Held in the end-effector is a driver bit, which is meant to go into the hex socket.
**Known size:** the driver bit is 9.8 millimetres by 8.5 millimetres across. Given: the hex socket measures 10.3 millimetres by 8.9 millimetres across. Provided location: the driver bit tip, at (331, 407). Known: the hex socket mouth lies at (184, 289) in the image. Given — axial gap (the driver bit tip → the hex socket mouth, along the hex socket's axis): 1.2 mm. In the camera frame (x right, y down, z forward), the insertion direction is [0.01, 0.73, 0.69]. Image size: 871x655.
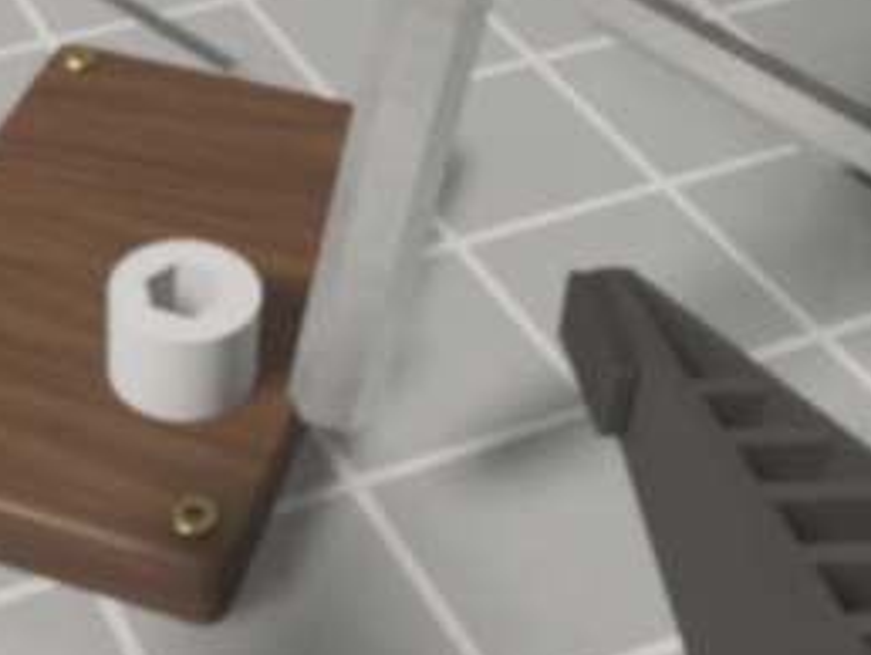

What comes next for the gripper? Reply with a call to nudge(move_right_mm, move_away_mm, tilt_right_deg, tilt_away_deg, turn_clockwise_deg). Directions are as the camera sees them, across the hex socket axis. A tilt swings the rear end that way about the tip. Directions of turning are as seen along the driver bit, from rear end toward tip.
nudge(-17.3, 18.5, -6, -6, 5)
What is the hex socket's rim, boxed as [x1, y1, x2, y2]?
[144, 262, 225, 318]
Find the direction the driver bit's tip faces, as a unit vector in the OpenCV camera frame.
[-0.11, 0.79, 0.61]
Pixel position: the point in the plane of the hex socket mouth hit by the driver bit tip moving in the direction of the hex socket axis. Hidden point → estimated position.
(330, 414)
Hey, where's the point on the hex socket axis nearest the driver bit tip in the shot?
(185, 281)
